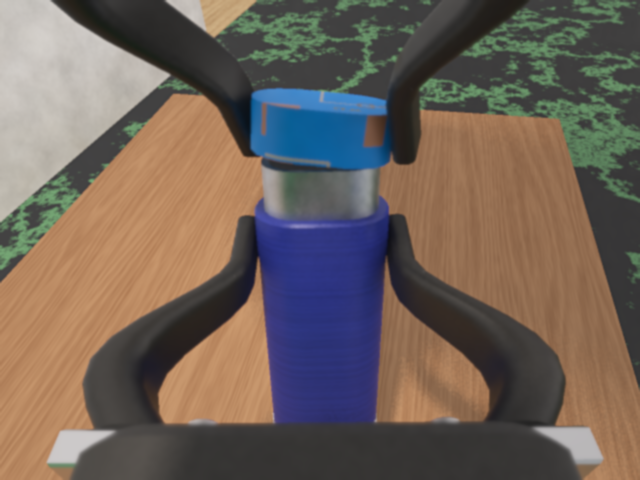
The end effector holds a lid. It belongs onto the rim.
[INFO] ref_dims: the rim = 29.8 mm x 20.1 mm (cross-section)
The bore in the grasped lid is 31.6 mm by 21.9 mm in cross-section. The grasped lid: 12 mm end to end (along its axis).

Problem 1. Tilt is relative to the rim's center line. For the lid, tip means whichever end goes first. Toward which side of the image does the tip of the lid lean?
Left

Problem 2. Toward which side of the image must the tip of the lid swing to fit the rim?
Right

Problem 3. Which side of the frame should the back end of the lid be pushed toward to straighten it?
Left
